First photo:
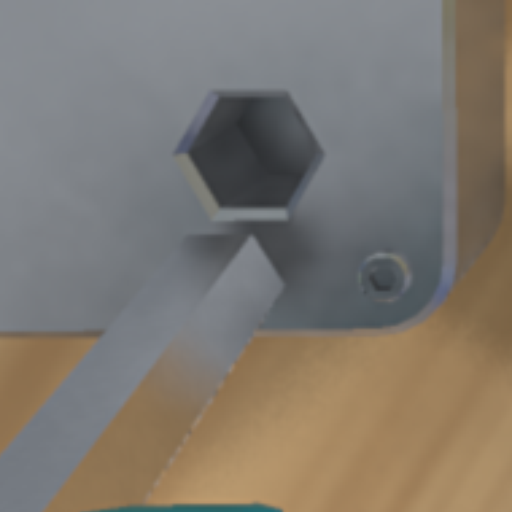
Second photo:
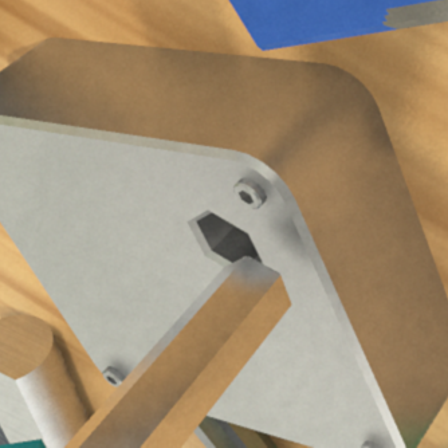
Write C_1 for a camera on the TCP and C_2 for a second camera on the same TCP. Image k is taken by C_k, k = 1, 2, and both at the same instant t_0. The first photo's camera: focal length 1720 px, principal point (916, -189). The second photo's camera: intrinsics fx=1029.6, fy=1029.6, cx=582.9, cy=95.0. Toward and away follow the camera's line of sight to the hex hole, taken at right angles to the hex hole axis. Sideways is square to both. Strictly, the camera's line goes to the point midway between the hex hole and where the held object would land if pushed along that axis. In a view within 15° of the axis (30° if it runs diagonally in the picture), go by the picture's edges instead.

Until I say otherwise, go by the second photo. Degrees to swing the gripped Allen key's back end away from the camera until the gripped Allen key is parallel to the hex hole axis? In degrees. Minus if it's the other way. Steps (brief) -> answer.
If it were straight, the gripped Allen key would be seen about 63° from end-on
It's seen about 56° from end-on
Its back end leans 63 - 56 = 7° towards the camera, so its tip points away from the camera
=> +7
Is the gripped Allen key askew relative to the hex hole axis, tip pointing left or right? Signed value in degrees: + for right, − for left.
-1
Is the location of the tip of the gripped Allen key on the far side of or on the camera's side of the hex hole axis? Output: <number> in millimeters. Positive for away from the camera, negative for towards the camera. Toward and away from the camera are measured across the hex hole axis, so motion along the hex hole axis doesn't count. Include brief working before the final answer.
The second photo: tip at (260, 282), hex hole at (226, 245)
The first photo: tip at (223, 282), hex hole at (249, 155)
Let g be the gap along the axis, d the offset away from the second photo's camera, and s the offset to the right in the second photo
s ≈ 6.5 mm
In the second photo it looks 0.8 mm out along the axis: 0.89 g + 0.46 d - 0.01 s = 0.8
In the first photo it looks 7.4 mm across the axis (down is positive): -0.99 d + 0.14 s = 7.4
Solving: g = 4.4 mm, d = -6.6 mm
=> -6.6
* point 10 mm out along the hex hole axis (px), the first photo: (201, 186)
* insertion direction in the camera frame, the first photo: [-0.03, -0.04, 1.00]
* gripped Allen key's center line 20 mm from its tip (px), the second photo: (159, 404)
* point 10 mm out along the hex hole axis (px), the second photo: (174, 299)
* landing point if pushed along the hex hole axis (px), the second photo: (281, 259)
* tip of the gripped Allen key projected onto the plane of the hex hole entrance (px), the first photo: (243, 266)
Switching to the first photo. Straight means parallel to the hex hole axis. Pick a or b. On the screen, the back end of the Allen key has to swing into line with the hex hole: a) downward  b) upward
b
